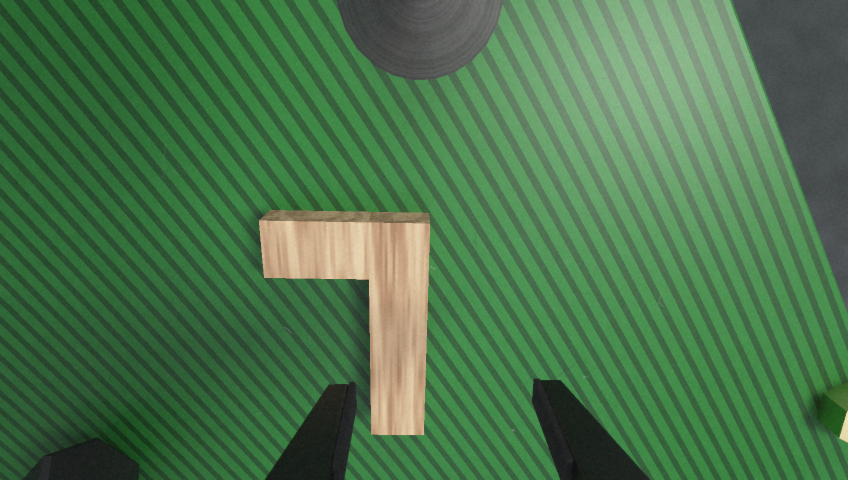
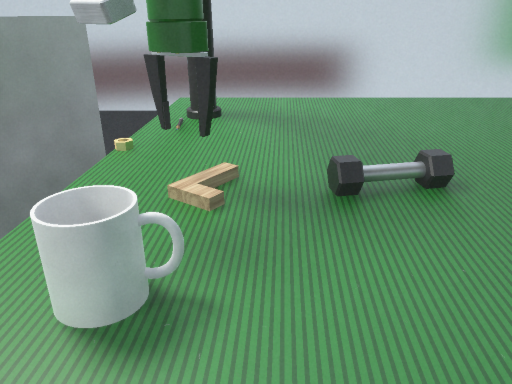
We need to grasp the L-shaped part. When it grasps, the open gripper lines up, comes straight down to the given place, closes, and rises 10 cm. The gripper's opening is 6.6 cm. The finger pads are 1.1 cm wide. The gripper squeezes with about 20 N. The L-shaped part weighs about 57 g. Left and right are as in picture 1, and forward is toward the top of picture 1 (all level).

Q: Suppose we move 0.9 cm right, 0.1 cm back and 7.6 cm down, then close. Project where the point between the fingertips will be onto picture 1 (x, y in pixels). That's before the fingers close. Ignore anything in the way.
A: (452, 303)

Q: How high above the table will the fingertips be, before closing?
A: 0.9 cm

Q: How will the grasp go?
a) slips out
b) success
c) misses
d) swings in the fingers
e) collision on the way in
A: e
